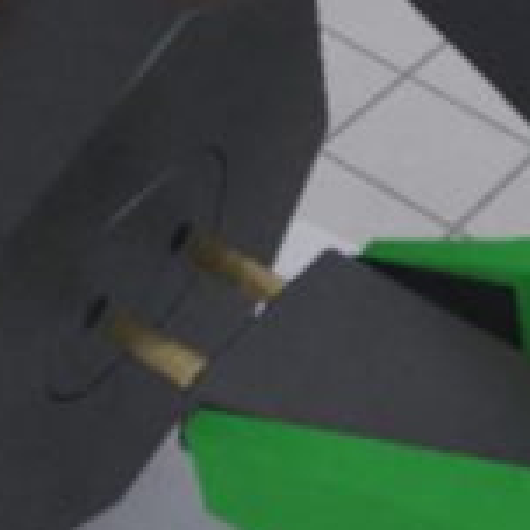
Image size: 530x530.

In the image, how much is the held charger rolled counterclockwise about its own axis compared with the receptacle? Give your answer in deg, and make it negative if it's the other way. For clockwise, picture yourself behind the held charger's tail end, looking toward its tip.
0
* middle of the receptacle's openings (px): [138, 274]
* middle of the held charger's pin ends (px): [155, 284]
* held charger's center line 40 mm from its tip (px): [412, 435]
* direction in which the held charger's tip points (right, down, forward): [-0.82, -0.47, 0.33]
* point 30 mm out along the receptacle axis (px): [327, 385]
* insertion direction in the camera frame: [-0.82, -0.47, 0.33]
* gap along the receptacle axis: 3 mm
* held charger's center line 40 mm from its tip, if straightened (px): [412, 435]
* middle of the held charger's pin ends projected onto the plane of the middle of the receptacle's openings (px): [138, 274]
